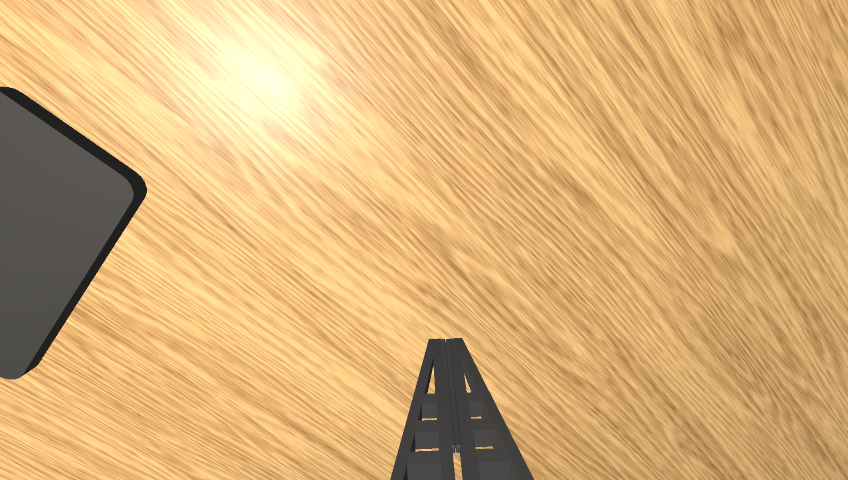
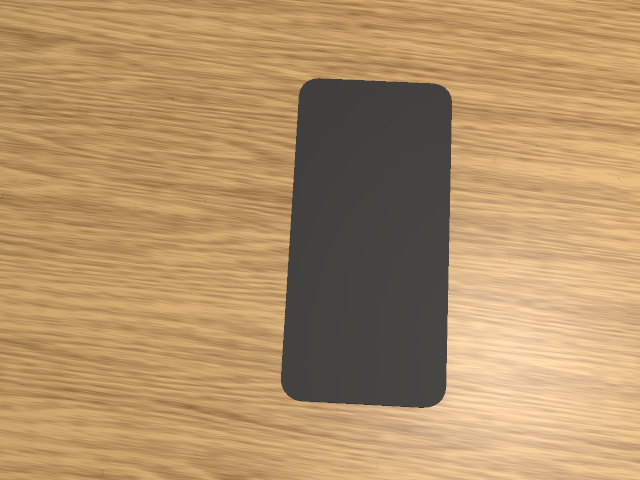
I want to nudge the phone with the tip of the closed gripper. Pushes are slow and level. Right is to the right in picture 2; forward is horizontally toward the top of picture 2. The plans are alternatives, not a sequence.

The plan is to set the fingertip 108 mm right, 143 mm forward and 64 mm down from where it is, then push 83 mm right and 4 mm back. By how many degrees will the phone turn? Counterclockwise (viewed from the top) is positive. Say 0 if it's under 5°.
-27

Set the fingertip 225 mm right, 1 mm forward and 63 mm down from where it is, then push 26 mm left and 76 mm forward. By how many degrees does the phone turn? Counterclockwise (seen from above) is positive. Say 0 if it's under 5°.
0

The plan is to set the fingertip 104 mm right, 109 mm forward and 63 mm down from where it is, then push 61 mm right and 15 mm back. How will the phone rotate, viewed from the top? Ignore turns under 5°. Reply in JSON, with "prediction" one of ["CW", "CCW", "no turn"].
{"prediction": "CCW"}

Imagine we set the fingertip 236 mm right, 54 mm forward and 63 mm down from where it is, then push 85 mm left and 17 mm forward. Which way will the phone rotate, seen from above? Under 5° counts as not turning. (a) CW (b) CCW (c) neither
a

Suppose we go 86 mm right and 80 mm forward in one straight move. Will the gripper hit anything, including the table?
No

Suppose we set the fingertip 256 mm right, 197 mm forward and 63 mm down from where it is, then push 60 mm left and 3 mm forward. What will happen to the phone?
It slides, and turns counterclockwise by about 15° (seen from above).

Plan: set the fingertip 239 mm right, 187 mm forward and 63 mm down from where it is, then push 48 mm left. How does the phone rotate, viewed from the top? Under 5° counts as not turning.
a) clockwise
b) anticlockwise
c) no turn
b

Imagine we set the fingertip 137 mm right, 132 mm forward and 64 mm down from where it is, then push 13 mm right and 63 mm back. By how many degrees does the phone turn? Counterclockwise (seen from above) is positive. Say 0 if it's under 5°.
8

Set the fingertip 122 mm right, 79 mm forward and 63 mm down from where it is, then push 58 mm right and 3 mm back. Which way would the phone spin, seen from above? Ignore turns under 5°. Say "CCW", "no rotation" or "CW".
CCW

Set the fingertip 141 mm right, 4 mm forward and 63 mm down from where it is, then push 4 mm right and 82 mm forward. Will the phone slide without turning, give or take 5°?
No.

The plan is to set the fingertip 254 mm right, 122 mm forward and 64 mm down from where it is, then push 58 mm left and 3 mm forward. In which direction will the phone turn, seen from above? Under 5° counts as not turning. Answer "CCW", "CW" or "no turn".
no turn

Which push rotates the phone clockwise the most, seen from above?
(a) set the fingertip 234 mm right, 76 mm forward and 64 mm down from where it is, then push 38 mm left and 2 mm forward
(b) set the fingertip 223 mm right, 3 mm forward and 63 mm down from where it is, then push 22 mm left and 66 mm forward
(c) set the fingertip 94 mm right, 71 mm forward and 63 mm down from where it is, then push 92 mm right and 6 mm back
(a)

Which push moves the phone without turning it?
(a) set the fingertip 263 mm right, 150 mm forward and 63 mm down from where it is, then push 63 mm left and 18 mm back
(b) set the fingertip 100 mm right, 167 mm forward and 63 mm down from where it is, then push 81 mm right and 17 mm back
(a)
